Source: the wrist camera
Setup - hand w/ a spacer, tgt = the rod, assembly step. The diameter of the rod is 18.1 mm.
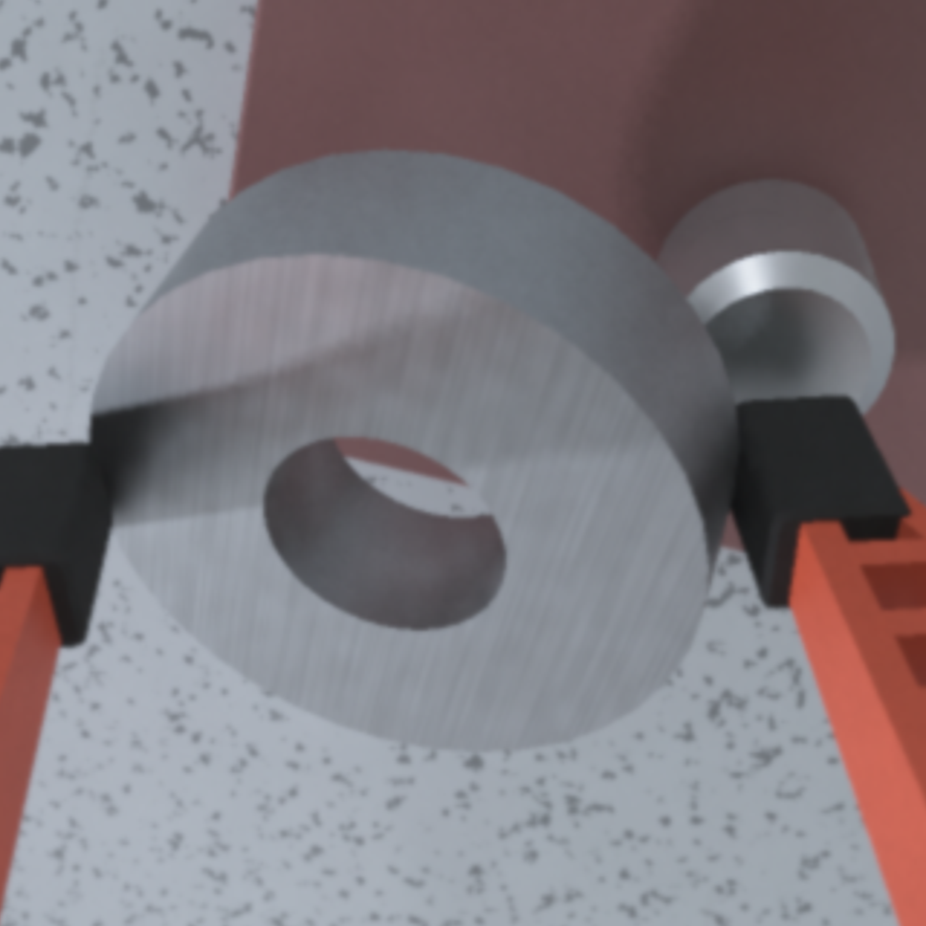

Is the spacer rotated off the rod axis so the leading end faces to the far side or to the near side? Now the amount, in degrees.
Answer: 8° to the near side

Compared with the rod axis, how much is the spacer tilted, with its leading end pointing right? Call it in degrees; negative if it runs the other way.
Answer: +13

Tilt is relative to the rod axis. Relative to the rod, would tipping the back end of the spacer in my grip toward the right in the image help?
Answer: Yes
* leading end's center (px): [435, 426]
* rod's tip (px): [776, 371]
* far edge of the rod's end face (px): [771, 449]
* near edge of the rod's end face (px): [782, 287]
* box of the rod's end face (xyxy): [685, 288, 871, 448]
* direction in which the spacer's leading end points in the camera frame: [0.33, -0.70, 0.63]
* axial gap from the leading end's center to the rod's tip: 6.1 mm
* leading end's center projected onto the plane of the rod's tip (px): [442, 388]
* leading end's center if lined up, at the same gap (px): [784, 409]
